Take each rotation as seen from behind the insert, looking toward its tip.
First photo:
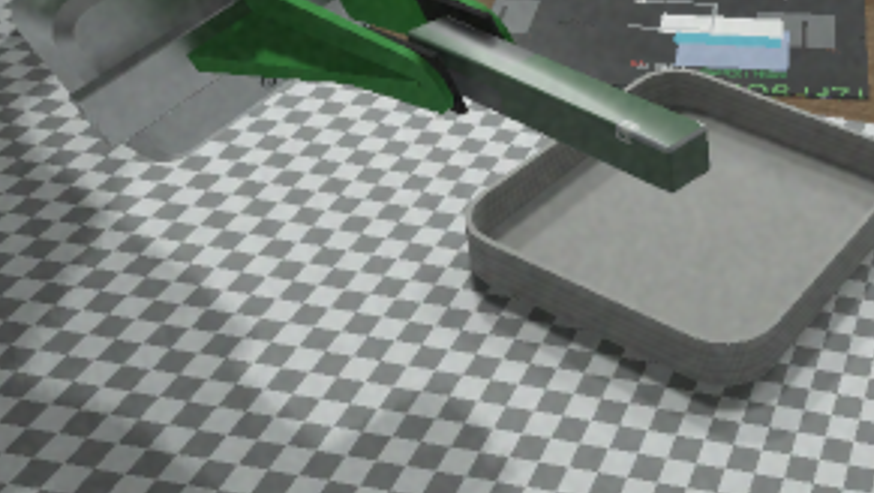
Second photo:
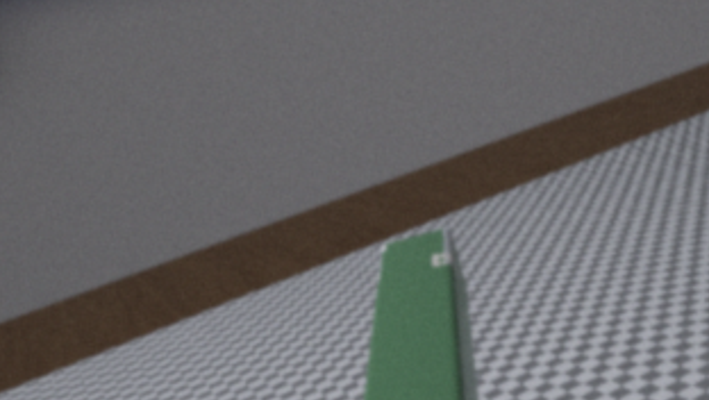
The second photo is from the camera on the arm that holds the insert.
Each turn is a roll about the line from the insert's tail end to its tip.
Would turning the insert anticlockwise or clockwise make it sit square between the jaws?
clockwise
